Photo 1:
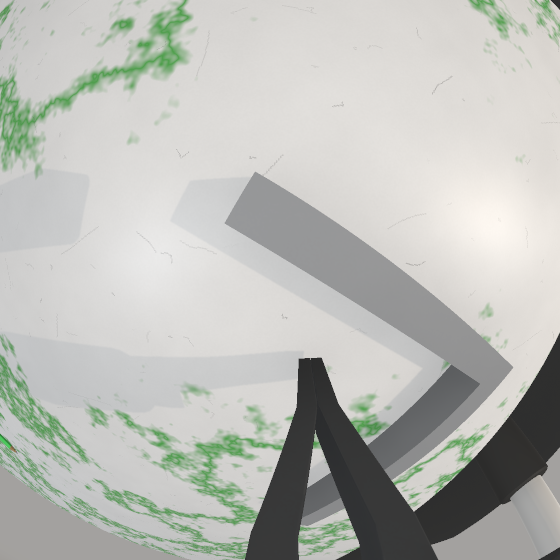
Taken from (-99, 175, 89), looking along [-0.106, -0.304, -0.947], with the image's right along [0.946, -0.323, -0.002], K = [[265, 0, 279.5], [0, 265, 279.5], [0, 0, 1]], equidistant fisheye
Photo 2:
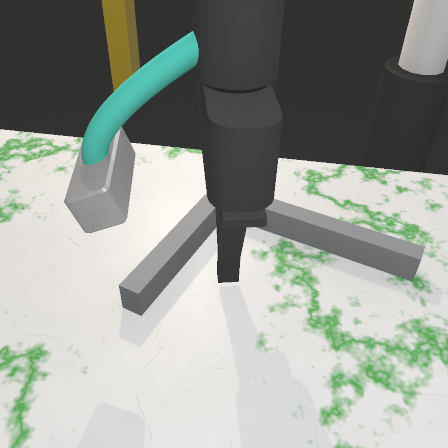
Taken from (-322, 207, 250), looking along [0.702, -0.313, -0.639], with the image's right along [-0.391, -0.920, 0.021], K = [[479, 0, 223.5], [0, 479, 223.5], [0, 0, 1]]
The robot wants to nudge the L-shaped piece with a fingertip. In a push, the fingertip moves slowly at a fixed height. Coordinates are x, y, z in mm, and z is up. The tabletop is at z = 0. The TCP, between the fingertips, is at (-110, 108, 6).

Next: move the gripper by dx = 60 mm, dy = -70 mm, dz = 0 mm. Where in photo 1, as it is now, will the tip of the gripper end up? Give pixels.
(441, 423)

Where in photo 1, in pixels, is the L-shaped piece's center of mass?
(390, 414)

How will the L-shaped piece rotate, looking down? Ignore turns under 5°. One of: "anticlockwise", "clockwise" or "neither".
neither
